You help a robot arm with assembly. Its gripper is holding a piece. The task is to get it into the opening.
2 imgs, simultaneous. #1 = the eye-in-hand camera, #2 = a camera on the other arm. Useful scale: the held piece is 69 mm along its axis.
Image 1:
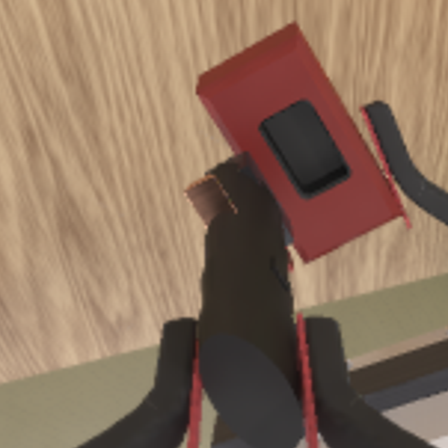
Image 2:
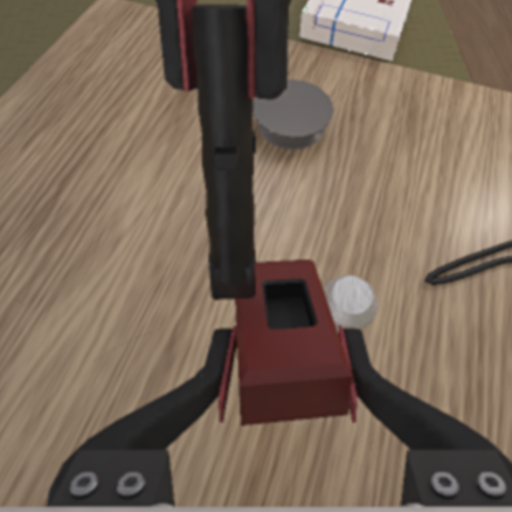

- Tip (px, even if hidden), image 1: [248, 197]
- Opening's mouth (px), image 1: [305, 150]
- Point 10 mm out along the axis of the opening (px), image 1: [308, 167]
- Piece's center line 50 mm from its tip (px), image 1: [250, 322]
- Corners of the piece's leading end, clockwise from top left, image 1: [204, 172], [248, 150], [290, 220], [248, 242]
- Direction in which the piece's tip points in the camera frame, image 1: [0.01, -0.32, 0.95]
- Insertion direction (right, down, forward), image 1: [0.01, -0.31, 0.95]
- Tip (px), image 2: [233, 277]
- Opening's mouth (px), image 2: [288, 301]
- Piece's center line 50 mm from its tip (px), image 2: [225, 97]
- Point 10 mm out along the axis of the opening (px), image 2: [288, 273]
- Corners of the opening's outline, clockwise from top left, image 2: [264, 281], [302, 279], [315, 324], [270, 328]
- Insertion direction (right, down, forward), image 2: [-0.02, 0.90, 0.45]
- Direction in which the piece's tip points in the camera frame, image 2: [-0.02, 0.89, 0.45]
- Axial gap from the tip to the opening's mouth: 10 mm
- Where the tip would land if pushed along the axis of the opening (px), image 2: [234, 304]
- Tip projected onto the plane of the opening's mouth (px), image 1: [247, 180]
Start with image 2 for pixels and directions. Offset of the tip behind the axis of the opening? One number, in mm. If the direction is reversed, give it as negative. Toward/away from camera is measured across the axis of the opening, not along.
-1
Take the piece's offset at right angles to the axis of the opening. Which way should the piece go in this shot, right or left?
It should go right.
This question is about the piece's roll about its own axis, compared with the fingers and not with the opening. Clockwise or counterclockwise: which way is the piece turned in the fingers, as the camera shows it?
counterclockwise
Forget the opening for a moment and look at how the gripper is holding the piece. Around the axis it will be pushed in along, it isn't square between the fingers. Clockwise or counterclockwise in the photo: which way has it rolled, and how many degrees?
counterclockwise, 28 degrees
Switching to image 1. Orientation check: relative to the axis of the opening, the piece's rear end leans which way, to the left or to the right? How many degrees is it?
0°
